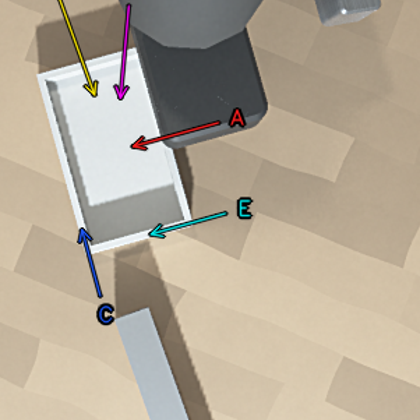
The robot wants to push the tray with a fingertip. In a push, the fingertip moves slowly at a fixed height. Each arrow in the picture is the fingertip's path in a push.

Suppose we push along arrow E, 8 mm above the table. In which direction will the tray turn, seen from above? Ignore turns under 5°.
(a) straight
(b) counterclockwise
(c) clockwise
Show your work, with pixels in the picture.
The push goes from [225, 213] to [151, 234].
In the picture, it goes mostly left.
The center of mass is at [114, 151].
The push's line passes below the center of mass.
Pushing left, below the center of mass, turns it clockwise.
Answer: c
